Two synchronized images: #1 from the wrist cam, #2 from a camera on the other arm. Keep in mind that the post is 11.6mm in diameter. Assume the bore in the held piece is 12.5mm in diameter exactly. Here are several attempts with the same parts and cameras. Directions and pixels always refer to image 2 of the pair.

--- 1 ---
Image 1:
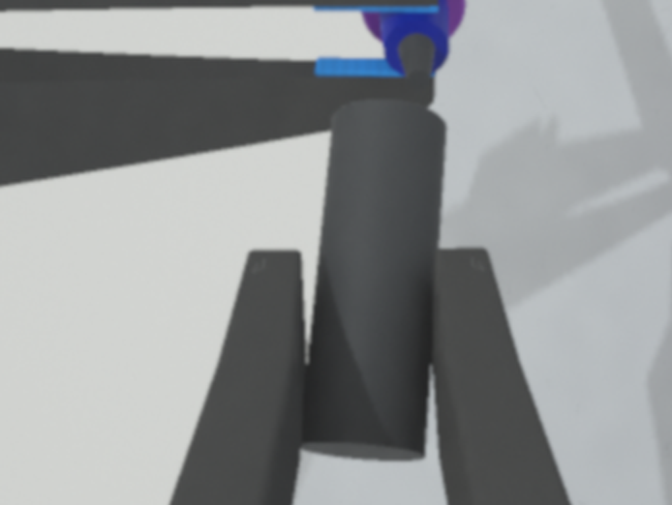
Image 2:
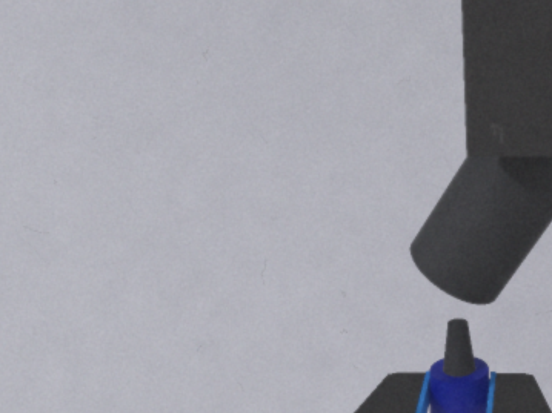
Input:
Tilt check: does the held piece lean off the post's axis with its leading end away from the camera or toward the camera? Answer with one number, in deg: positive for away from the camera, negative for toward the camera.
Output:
10
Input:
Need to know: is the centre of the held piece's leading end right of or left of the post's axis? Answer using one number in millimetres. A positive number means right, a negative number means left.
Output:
0
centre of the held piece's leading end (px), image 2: (453, 271)
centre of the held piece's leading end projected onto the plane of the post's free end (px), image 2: (455, 333)

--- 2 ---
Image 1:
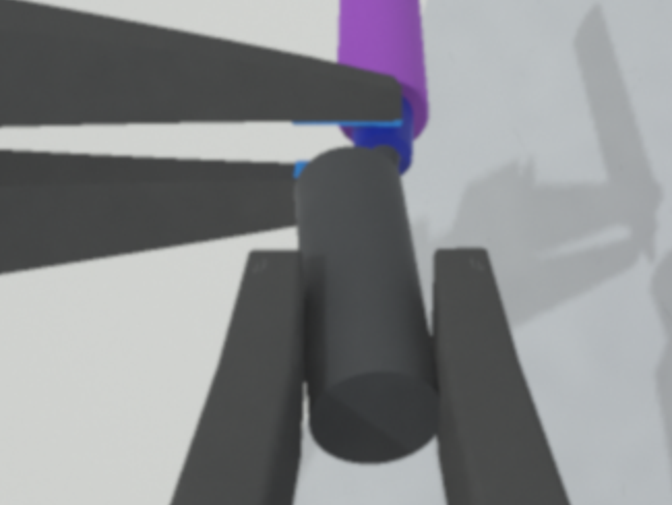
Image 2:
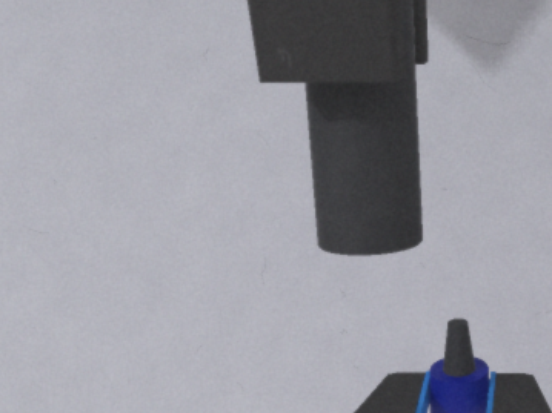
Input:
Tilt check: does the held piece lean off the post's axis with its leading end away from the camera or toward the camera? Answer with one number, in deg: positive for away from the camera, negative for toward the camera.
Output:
-5
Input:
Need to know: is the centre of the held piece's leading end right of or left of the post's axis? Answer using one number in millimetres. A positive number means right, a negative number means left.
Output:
-14
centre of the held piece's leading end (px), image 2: (371, 242)
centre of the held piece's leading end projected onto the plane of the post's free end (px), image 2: (377, 336)
